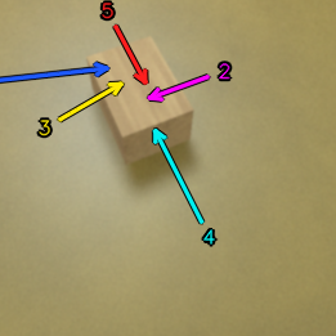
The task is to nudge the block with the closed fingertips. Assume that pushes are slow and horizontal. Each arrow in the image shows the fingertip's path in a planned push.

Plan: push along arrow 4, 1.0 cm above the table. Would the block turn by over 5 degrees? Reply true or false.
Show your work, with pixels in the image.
The push goes from (201, 221) to (155, 130).
In the image, it goes mostly up.
The center of mass is at (138, 98).
The push's line passes through the center of mass.
Pushing up, through the center of mass, slides it with almost no turn.
Answer: false
